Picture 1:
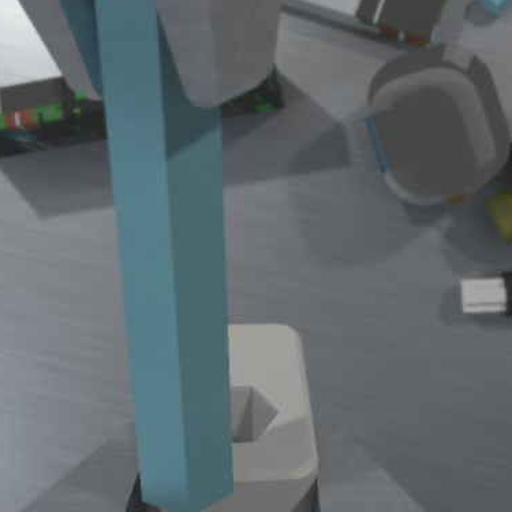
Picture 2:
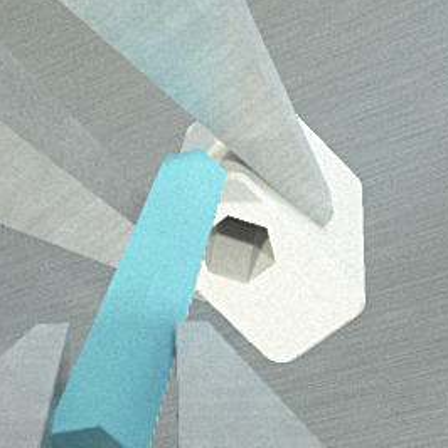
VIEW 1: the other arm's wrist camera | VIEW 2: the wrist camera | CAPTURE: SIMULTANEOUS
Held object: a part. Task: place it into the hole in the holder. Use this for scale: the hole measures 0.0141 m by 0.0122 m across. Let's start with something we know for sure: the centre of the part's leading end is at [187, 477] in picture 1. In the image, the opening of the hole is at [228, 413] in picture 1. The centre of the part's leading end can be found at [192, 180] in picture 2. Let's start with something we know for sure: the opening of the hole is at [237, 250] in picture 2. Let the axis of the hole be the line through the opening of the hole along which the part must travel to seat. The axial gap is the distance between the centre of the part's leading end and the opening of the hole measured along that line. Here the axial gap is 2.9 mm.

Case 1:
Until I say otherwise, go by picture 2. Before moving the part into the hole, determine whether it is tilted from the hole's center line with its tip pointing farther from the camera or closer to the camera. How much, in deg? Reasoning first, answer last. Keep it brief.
Tip at [192, 180]
50 mm back along its center line: [130, 355]
If it were straight, that would be at [136, 369]
The difference has a component of 12.2 px closer to the camera
At about 6.71 px/mm, that's 12.2 / 6.71 = 1.8 mm
Its rear end leans asin(1.8 / 50) = 2° that way, so its tip points farther from the camera
=> farther, 2 deg
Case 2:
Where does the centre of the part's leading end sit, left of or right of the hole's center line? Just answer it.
left
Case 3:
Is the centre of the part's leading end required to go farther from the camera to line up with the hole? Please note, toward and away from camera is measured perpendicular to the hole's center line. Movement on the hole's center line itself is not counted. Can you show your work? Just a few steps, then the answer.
Picture 2: tip at [192, 180], hole at [237, 250]
Picture 1: tip at [187, 477], hole at [228, 413]
Let g be the gap along the axis, d the offset away from picture 2's camera, and s the offset to the right in picture 2
s ≈ -10.1 mm
In picture 2 it looks -9.8 mm out along the axis: 0.53 g + 0.85 d + 0.04 s = -9.8
In picture 1 it looks -7.2 mm out along the axis: 0.79 g + 0.35 d + 0.51 s = -7.2
Solving: g = 3.2 mm, d = -13.0 mm
=> yes
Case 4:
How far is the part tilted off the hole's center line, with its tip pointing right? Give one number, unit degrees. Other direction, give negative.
1
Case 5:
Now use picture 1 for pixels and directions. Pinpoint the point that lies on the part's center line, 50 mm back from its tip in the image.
[161, 71]
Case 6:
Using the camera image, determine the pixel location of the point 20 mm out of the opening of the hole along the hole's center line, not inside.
[226, 284]
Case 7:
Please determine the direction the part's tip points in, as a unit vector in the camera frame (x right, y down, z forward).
[0.01, 0.91, 0.42]
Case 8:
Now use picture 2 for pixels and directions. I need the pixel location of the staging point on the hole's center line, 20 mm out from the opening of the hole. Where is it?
[224, 317]
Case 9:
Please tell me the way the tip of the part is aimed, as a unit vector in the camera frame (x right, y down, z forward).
[0.16, -0.30, 0.94]
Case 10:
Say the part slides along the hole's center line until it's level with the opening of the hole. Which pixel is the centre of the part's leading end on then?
[194, 172]
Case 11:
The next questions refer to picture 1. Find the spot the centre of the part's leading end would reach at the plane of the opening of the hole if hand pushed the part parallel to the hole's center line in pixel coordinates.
[188, 497]
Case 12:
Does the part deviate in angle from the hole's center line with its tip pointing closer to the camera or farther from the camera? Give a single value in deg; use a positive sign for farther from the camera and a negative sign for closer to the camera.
2
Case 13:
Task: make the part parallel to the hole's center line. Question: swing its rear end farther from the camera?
yes
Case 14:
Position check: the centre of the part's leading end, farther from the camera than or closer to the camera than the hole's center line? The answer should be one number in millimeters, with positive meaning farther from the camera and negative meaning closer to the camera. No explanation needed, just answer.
-15.4
